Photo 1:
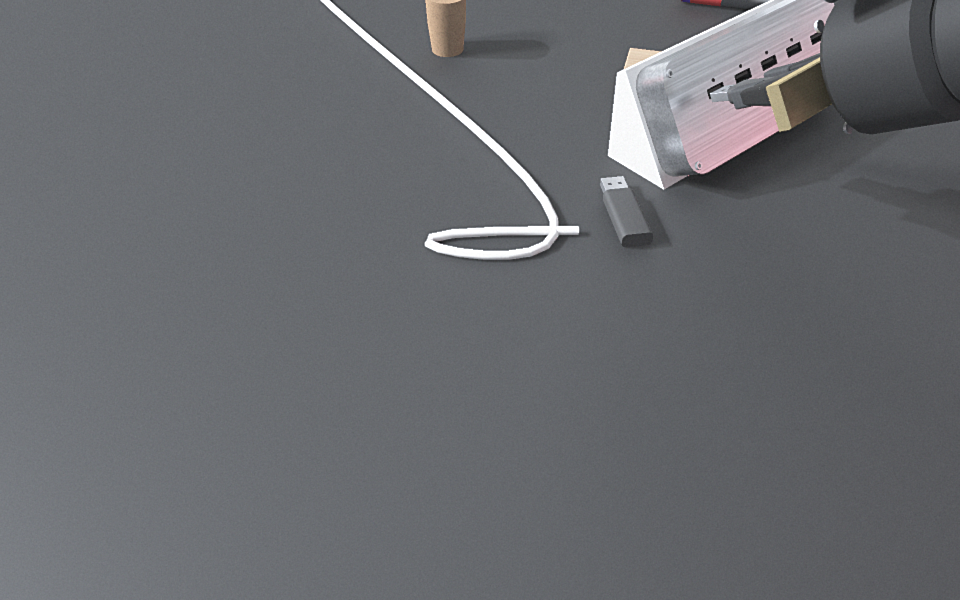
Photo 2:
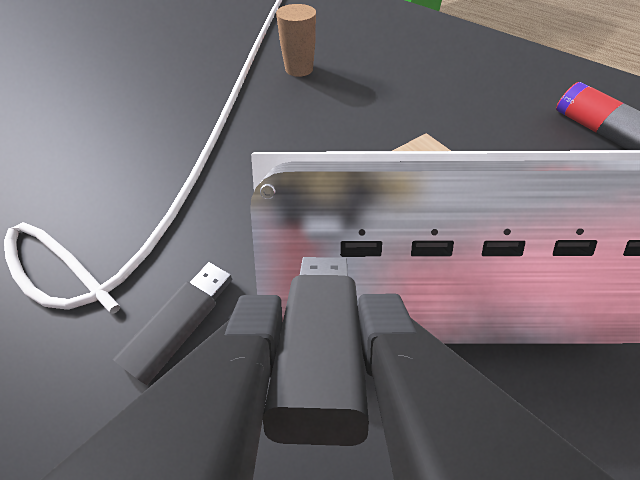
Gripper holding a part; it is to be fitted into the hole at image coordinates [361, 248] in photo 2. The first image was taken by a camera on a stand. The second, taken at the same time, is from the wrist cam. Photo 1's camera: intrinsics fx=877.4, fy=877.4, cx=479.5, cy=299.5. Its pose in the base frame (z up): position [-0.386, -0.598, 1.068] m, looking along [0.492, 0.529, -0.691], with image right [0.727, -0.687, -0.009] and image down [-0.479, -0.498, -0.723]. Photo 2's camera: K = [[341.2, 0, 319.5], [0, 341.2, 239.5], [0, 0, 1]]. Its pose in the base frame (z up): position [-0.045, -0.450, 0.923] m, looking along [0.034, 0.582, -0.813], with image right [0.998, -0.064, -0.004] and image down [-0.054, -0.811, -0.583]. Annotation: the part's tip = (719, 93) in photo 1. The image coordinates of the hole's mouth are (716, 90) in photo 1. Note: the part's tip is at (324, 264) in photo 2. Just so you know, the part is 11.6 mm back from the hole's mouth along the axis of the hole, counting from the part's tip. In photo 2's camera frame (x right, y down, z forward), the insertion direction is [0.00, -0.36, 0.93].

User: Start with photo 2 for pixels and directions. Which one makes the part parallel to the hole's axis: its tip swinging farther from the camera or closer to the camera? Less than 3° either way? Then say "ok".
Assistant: Farther
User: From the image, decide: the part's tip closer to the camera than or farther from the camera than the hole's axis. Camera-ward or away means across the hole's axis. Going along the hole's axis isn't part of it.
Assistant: Closer
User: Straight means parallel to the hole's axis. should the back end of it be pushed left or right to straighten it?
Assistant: right
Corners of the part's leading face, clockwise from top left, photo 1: (709, 93), (726, 85), (728, 94), (711, 102)
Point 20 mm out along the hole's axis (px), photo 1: (747, 83)
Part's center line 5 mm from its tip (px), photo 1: (726, 93)
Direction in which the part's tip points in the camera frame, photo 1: [-0.52, -0.12, 0.84]
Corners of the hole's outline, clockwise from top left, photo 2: (340, 240), (382, 240), (381, 256), (340, 256)
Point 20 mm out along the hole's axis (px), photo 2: (370, 279)
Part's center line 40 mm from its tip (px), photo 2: (318, 380)
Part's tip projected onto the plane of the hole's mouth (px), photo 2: (324, 248)
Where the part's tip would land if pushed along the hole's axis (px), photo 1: (701, 97)
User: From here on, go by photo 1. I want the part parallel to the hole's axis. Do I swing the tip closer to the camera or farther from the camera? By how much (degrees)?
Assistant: Closer, 1°
